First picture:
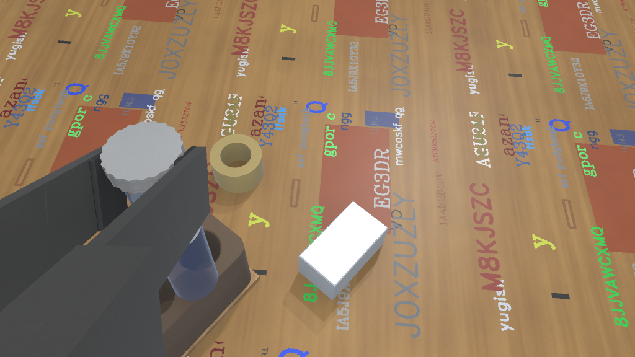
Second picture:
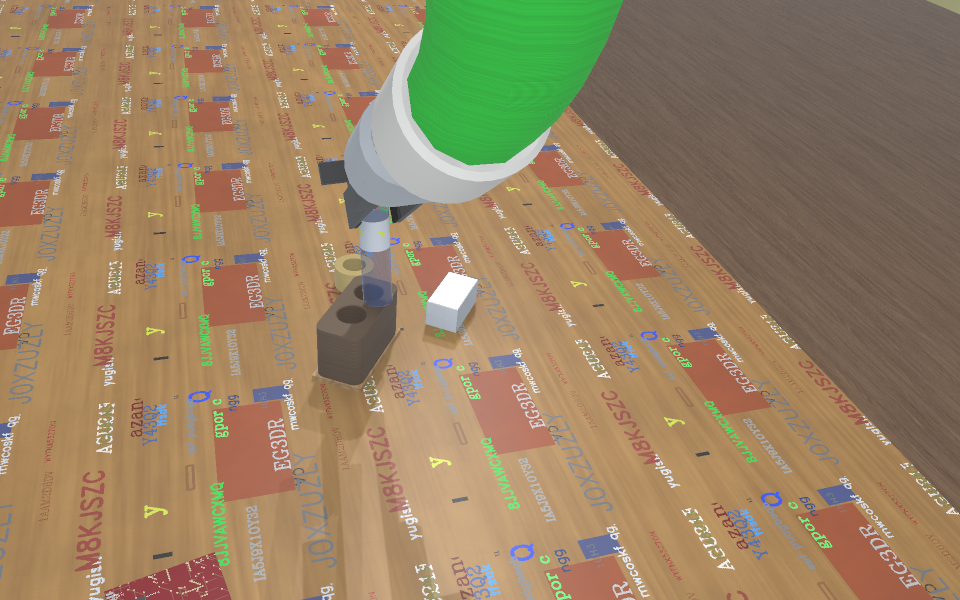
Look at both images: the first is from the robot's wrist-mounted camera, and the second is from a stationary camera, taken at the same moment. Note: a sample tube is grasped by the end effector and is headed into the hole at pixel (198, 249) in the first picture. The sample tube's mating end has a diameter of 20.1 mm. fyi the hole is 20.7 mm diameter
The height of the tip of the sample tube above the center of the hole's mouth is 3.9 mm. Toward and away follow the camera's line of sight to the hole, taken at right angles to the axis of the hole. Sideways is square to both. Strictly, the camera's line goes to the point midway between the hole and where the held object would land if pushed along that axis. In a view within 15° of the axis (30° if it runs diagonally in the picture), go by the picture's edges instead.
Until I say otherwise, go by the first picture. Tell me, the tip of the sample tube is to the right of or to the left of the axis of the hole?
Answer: left
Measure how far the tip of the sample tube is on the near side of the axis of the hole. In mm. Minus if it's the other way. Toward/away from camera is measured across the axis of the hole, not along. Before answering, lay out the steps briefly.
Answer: The first picture: lower end at (195, 280), hole at (198, 249)
The second picture: lower end at (377, 300), hole at (368, 291)
Let g be the gap along the axis, d the offset away from the first picture's camera, and s the offset to the right in the first picture
s ≈ -6.7 mm
In the first picture it looks -12.4 mm out along the axis: 0.45 g + 0.89 d + 0.03 s = -12.4
In the second picture it looks -6.0 mm out along the axis: 0.81 g + 0.41 d + 0.41 s = -6.0
Solving: g = 3.9 mm, d = -15.7 mm
Answer: 15.7
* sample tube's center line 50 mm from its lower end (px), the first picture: (169, 216)
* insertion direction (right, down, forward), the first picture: [-0.03, 0.54, 0.84]
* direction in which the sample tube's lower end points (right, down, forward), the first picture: [0.00, 0.63, 0.77]
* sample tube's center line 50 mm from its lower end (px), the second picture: (374, 235)
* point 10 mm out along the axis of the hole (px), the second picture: (369, 280)
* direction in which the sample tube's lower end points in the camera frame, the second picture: [-0.02, 0.86, 0.50]
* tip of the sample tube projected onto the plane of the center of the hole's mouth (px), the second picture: (377, 305)
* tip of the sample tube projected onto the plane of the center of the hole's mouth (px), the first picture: (197, 283)
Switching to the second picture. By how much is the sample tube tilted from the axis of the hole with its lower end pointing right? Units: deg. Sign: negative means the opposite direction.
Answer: 4
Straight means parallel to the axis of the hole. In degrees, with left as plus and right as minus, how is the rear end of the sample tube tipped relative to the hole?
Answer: +4°
